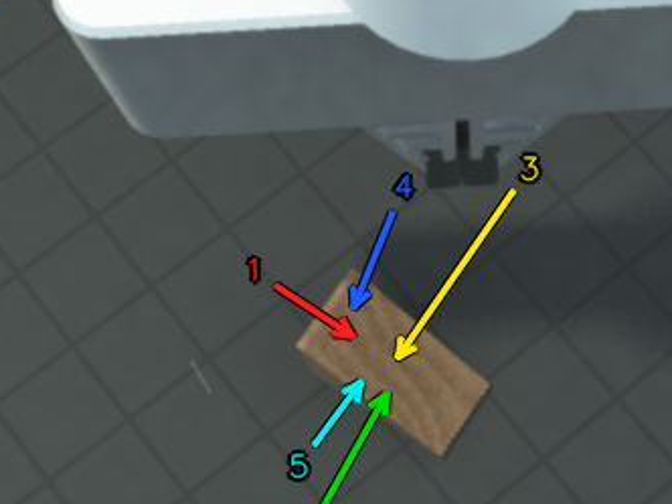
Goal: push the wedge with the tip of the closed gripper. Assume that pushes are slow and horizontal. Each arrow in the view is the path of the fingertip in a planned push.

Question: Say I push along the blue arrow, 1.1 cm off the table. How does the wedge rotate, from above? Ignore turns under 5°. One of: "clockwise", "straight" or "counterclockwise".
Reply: counterclockwise
